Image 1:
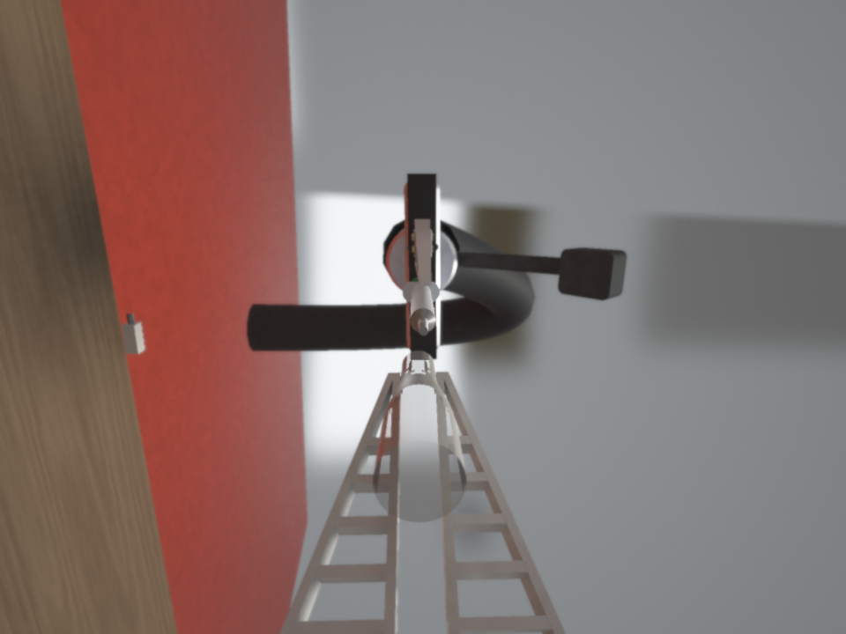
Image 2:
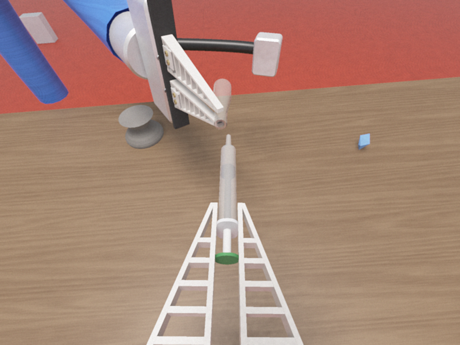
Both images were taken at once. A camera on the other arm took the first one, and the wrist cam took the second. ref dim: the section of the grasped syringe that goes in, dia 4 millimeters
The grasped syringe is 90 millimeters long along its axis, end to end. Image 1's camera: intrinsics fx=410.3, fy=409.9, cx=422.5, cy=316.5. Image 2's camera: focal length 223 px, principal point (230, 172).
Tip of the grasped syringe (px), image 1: (423, 331)
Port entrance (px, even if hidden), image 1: (418, 365)
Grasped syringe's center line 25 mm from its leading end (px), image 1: (422, 314)
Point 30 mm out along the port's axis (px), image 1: (417, 337)
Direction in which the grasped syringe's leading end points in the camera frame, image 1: [0.02, 0.25, -0.97]
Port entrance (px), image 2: (220, 124)
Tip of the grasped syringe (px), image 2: (228, 136)
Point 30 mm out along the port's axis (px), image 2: (219, 150)
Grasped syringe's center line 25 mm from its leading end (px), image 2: (228, 160)
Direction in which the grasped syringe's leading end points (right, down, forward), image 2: [0.01, -0.75, 0.66]
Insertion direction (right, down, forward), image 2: [0.01, -0.75, 0.66]
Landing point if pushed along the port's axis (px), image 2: (228, 122)
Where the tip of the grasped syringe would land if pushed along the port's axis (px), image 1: (424, 345)

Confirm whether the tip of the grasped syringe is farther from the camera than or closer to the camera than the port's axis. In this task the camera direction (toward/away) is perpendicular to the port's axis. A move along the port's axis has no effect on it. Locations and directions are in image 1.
Closer

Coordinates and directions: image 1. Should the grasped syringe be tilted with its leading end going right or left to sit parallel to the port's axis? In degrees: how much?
0°

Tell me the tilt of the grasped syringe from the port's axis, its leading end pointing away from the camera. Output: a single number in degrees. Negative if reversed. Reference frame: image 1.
0

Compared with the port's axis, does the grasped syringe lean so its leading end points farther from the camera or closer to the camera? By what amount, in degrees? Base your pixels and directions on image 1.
0°

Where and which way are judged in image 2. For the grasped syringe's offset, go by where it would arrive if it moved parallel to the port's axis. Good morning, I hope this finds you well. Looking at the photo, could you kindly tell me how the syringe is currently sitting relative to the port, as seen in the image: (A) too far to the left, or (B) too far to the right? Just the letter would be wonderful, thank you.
B

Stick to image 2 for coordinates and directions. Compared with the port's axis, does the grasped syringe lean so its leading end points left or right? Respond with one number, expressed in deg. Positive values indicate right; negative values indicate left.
0
